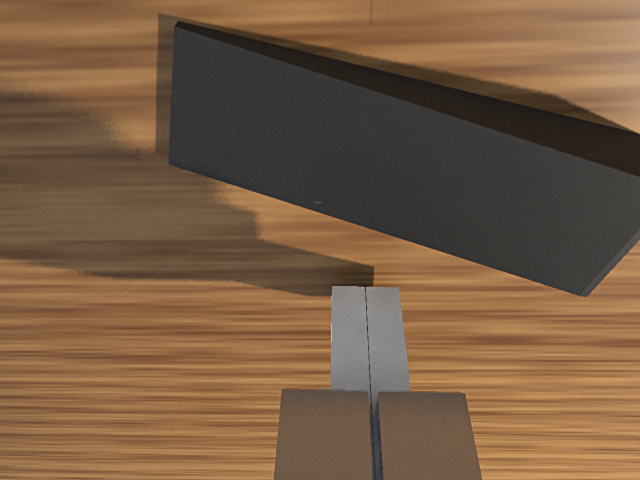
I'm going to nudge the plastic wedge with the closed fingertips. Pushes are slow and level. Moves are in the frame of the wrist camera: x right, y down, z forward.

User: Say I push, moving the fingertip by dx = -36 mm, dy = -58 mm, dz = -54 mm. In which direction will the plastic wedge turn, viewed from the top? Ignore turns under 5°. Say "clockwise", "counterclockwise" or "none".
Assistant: clockwise

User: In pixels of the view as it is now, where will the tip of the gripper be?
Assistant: (199, 19)

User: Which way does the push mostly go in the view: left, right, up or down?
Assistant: up
